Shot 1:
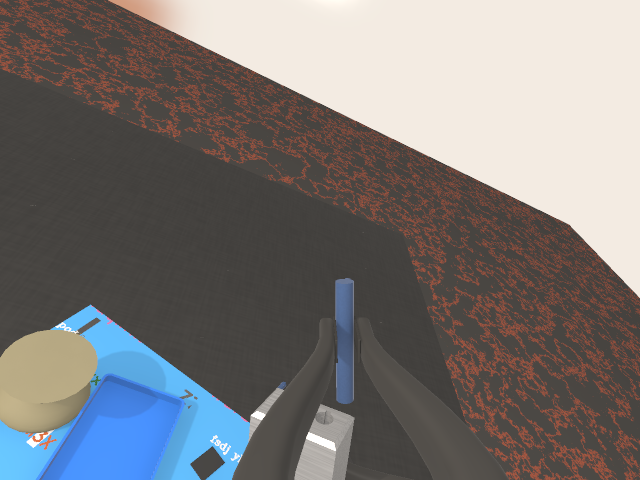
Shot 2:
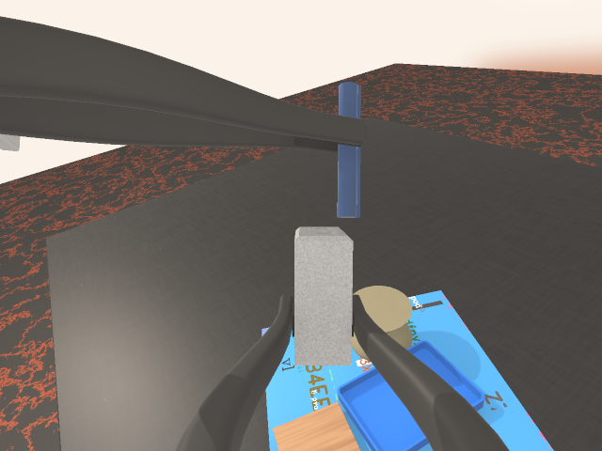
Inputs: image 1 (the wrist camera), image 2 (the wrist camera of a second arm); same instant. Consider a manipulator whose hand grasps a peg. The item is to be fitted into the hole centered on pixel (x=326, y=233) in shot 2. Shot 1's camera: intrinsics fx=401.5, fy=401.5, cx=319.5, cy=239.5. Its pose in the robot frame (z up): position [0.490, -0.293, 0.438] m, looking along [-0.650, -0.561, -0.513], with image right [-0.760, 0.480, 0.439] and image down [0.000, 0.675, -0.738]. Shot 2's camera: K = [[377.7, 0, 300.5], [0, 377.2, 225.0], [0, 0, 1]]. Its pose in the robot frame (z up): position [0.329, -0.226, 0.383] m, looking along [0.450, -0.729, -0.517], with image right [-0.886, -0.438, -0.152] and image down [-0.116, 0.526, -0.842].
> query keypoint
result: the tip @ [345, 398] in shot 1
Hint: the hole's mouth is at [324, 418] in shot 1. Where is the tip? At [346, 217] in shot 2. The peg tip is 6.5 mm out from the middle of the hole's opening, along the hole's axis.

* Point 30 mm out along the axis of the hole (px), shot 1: [333, 350]
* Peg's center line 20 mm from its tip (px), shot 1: [344, 352]
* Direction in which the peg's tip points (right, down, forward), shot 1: [0.01, 0.98, 0.18]
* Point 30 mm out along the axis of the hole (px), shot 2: [326, 153]
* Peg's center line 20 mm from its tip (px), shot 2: [347, 163]
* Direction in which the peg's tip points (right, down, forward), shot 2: [-0.02, 1.00, -0.06]
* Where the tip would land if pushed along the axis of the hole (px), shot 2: [346, 234]
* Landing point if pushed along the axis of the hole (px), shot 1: [343, 412]
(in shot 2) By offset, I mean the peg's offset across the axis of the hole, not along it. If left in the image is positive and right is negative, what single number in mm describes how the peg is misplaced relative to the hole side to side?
-7.6 mm
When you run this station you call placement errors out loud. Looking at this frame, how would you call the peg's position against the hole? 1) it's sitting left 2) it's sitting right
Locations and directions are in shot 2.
2
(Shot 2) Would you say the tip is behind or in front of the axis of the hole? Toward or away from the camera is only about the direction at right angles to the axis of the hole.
In front
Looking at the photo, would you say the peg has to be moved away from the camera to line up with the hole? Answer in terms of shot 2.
Yes
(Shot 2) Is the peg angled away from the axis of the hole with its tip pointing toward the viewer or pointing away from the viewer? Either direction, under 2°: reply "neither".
Toward
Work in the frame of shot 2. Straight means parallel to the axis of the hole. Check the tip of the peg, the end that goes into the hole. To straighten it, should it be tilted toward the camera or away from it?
Away from it
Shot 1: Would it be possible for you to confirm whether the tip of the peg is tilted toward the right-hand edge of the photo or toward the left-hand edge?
It is tilted toward the right-hand edge.
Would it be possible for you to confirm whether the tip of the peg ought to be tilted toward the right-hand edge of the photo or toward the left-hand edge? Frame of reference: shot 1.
It ought to be tilted toward the left-hand edge.
